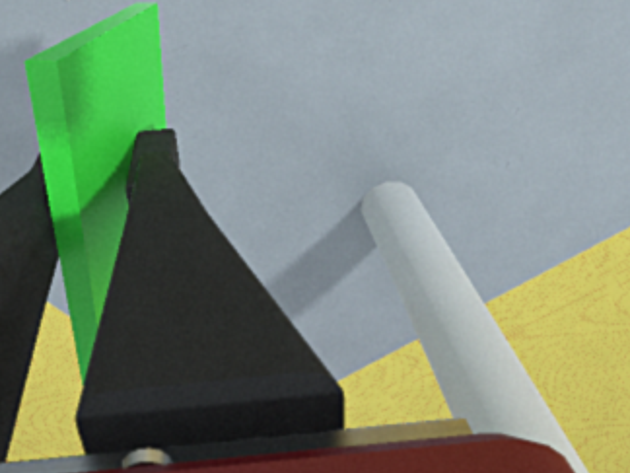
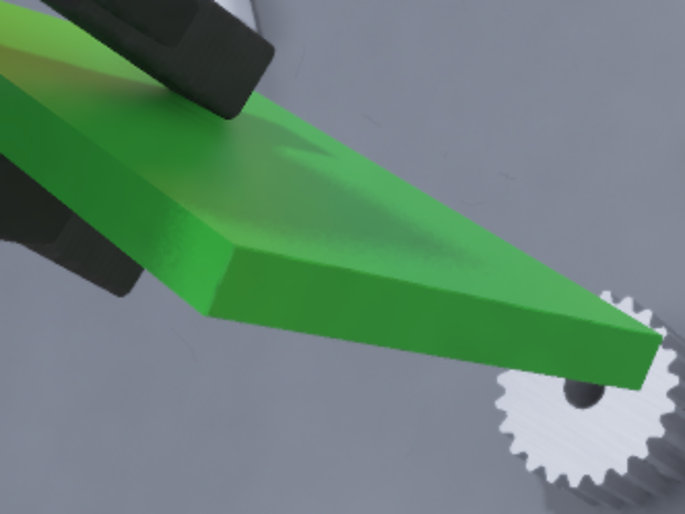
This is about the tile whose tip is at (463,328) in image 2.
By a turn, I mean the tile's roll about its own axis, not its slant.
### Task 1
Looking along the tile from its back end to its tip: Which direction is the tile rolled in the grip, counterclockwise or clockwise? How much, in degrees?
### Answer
15° clockwise

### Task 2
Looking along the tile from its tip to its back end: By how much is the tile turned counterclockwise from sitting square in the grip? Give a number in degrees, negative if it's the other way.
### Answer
15

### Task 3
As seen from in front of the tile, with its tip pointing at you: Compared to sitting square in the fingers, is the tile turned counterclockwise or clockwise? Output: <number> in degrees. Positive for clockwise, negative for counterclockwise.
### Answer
-15
